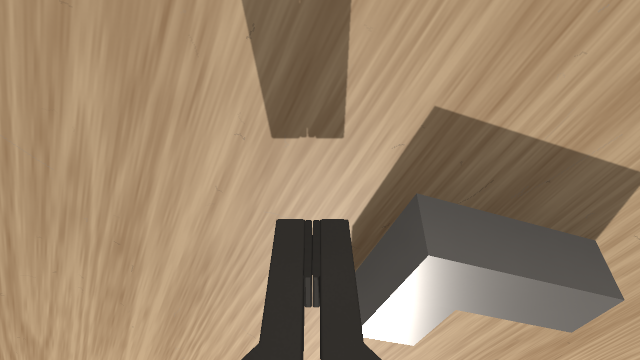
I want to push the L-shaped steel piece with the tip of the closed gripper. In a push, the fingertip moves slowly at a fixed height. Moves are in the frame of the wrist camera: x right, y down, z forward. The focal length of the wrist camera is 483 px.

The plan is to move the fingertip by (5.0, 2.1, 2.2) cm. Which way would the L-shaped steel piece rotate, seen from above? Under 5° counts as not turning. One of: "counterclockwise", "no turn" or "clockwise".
no turn

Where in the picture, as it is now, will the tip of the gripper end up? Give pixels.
(455, 288)

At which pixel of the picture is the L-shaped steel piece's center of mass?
(468, 274)

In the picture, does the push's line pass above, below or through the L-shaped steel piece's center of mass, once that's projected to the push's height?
Through it

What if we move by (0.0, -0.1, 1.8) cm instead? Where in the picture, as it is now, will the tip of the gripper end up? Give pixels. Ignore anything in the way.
(313, 228)

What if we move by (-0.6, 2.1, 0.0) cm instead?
(291, 304)

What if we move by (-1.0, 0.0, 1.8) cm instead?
(285, 230)

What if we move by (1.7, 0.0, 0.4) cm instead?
(366, 235)

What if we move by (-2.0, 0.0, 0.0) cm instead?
(247, 236)

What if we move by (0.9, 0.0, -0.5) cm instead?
(343, 238)

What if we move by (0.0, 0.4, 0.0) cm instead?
(312, 250)
